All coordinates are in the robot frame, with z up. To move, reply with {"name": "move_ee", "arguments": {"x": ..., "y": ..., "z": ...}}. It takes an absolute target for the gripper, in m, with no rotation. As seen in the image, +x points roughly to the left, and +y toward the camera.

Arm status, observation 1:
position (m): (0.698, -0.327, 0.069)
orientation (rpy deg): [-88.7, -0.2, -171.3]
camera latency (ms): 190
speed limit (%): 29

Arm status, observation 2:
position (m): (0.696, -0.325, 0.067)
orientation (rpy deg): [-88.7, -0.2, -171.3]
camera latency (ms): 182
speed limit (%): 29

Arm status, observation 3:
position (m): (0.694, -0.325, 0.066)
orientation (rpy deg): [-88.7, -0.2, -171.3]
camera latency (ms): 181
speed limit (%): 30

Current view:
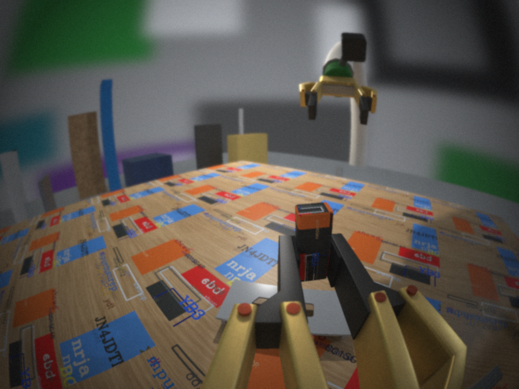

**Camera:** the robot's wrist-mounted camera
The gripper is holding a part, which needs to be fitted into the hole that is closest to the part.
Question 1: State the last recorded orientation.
[-88.7, -0.2, -171.3]
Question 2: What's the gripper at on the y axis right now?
-0.325 m
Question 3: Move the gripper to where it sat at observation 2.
{"name": "move_ee", "arguments": {"x": 0.696, "y": -0.325, "z": 0.067}}
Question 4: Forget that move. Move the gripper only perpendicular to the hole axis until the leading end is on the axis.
{"name": "move_ee", "arguments": {"x": 0.694, "y": -0.334, "z": 0.066}}
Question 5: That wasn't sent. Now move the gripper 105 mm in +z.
{"name": "move_ee", "arguments": {"x": 0.694, "y": -0.325, "z": 0.171}}
